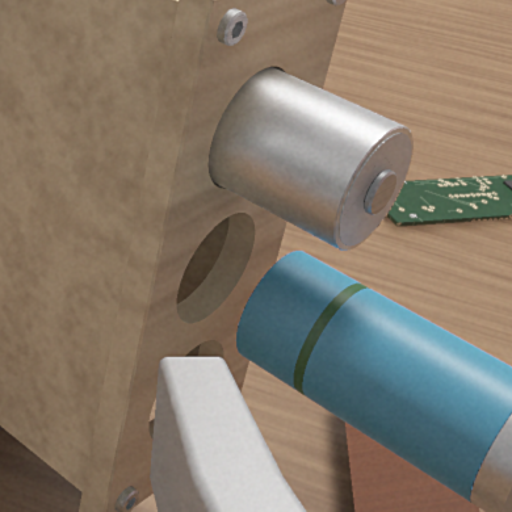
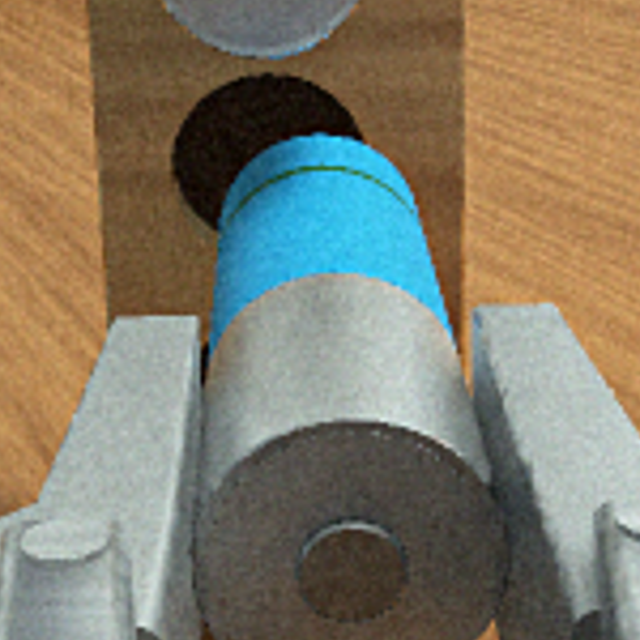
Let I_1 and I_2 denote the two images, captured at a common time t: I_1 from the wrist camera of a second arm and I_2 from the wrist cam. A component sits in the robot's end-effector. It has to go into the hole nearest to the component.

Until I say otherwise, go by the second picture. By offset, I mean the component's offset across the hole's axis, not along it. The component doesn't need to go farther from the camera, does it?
No, it doesn't.

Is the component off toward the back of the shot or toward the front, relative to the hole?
Toward the back

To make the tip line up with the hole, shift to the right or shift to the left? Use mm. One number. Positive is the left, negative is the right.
5.0

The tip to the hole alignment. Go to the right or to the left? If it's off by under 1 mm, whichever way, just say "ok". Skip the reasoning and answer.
Left

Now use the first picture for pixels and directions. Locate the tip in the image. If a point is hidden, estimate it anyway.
(271, 302)

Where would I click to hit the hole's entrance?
(216, 268)

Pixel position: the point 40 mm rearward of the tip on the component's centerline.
(491, 434)

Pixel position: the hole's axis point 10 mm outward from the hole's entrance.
(264, 297)

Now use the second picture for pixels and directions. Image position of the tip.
(319, 230)

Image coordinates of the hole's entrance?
(269, 170)

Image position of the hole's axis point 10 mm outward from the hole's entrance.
(269, 196)

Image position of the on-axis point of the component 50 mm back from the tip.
(338, 433)

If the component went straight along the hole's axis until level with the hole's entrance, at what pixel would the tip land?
(316, 204)

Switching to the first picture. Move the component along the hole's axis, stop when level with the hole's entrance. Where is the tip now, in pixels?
(229, 277)
